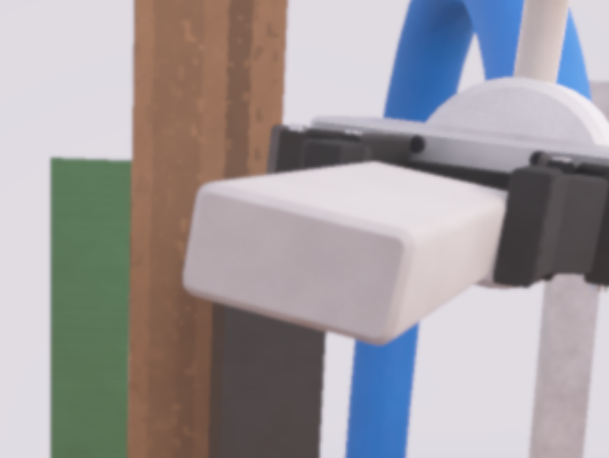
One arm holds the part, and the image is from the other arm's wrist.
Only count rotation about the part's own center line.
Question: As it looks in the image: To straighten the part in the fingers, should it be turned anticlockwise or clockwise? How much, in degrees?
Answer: anticlockwise, 5 degrees
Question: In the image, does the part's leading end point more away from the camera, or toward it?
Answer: toward
